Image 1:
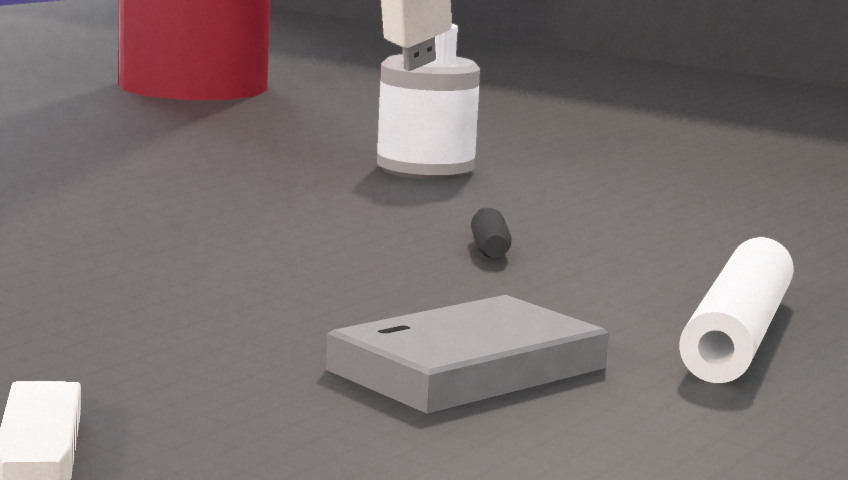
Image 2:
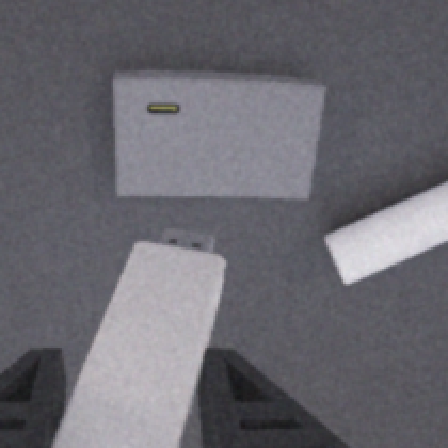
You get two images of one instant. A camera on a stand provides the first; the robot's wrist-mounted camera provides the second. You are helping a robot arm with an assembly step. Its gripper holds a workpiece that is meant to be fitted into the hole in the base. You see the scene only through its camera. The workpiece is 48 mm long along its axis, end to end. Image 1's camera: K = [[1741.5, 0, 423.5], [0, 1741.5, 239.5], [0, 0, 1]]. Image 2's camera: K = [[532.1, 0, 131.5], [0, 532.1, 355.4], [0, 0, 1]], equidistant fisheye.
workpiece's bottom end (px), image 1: [420, 64]
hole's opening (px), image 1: [394, 329]
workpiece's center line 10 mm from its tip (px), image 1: [417, 21]
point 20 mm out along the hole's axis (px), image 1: [398, 242]
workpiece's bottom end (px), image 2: [189, 236]
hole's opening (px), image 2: [163, 108]
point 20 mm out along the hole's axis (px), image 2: [168, 134]
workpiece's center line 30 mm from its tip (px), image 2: [139, 388]
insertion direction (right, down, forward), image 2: [0.00, -0.69, 0.73]
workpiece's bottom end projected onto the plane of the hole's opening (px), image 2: [167, 120]
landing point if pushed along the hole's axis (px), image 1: [406, 332]
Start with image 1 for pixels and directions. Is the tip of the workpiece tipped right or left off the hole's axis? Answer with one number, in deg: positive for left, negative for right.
-6
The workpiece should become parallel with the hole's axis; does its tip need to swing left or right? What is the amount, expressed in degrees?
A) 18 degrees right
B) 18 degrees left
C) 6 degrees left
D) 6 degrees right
C
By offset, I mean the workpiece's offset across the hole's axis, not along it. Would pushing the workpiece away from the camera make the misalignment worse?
No
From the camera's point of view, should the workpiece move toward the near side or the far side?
Toward the far side.
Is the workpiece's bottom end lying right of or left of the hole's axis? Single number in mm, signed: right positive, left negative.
2.9
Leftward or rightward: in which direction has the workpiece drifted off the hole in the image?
Rightward
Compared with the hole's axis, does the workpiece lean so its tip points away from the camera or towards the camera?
away
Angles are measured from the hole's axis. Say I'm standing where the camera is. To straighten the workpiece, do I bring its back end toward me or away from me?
Away
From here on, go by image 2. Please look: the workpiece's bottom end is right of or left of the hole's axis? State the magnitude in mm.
right, 0.5 mm
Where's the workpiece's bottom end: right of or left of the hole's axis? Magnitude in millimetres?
right, 0.5 mm
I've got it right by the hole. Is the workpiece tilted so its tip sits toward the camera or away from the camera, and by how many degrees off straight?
Tip toward the camera, 6°
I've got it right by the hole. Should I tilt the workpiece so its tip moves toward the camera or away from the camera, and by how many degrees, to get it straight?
Tip away from the camera, 6°
